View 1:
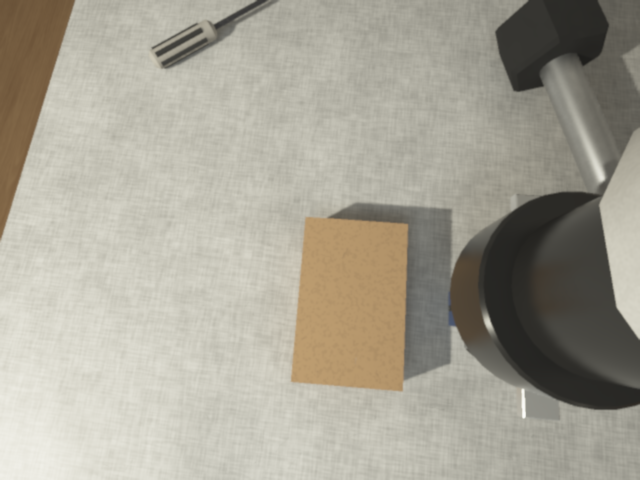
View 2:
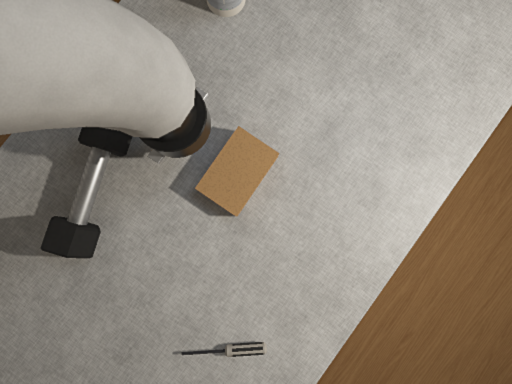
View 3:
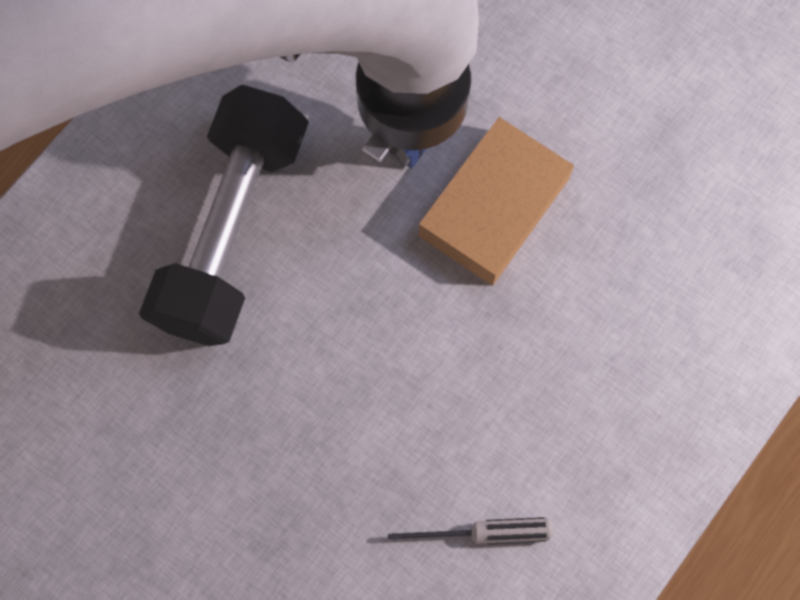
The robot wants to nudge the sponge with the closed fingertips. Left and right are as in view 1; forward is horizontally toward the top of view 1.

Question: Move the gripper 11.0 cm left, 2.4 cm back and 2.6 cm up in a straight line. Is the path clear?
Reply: No
